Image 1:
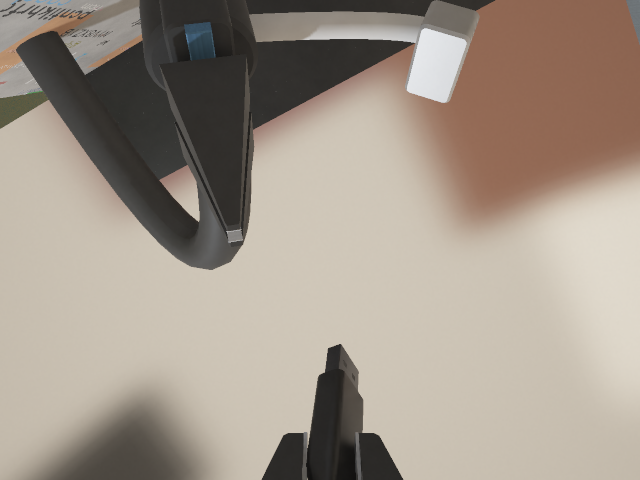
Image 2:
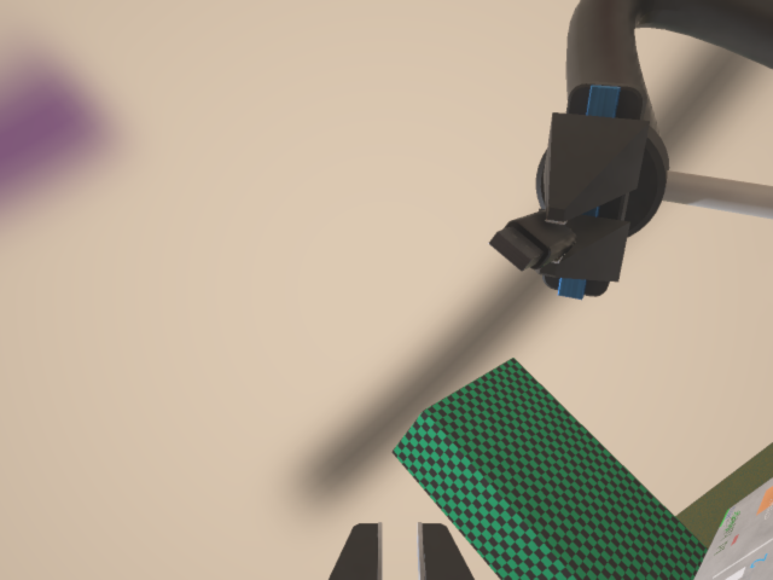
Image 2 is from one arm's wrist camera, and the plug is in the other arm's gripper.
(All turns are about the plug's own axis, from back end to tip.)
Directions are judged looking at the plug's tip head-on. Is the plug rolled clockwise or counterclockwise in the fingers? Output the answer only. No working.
Clockwise

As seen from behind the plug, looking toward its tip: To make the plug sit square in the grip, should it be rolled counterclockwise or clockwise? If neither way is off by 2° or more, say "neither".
Clockwise

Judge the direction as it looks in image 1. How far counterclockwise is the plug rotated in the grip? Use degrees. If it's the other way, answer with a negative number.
28.5
